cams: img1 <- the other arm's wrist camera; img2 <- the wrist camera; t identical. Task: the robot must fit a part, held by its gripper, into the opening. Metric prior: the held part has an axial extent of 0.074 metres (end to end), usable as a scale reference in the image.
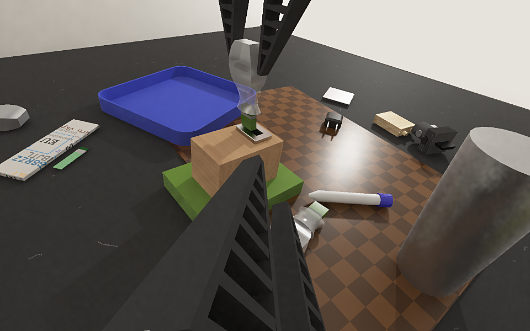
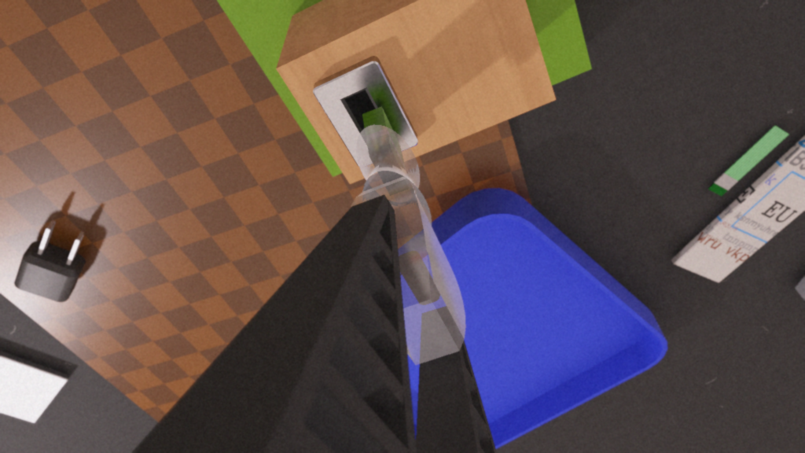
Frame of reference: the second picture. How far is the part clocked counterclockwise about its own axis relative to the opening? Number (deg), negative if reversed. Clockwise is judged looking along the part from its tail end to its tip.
-4
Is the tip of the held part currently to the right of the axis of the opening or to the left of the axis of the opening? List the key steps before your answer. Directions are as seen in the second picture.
Tip at (381, 129), opening at (367, 118)
Gap along the axis ≈ 1.6 mm
Pushed straight in, it lands at (381, 126)
Its miss has a component of 14.1 px right
Scale that way ≈ 3.35 px/mm
Offset = 14.1 / 3.35 = 4.2 mm
Final answer: Right
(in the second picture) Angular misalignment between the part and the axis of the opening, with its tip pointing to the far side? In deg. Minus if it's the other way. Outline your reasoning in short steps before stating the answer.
Tip at (381, 129)
50 mm back along its center line: (406, 251)
If it were straight, that would be at (385, 238)
The difference has a component of 14.1 px to the far side
At about 3.23 px/mm, that's 14.1 / 3.23 = 4.4 mm
Its tail end leans asin(4.4 / 50) = 5° that way, so its tip points to the near side
Final answer: -5
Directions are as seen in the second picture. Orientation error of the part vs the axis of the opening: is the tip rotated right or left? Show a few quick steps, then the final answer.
Tip at (381, 129)
50 mm back along its center line: (406, 251)
If it were straight, that would be at (385, 238)
The difference has a component of 21.0 px right
At about 4.29 px/mm, that's 21.0 / 4.29 = 4.9 mm
Its tail end leans asin(4.9 / 50) = 6° that way, so its tip points left
Final answer: Left
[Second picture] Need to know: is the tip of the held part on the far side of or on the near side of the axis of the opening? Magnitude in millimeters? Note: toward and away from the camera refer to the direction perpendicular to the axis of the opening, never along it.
2.8 mm to the far side
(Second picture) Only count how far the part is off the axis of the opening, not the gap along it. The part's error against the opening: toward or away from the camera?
Away
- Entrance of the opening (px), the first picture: (253, 130)
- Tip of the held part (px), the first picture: (249, 127)
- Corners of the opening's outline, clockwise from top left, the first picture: (245, 127), (251, 125), (262, 133), (256, 135)
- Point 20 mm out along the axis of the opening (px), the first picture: (256, 110)
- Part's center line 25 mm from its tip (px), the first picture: (248, 101)
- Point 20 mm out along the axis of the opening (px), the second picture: (367, 154)
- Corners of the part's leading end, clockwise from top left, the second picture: (363, 113), (381, 106), (399, 144), (381, 150)
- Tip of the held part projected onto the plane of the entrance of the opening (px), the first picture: (248, 128)
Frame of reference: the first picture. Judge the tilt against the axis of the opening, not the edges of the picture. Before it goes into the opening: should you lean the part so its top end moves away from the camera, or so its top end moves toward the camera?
toward
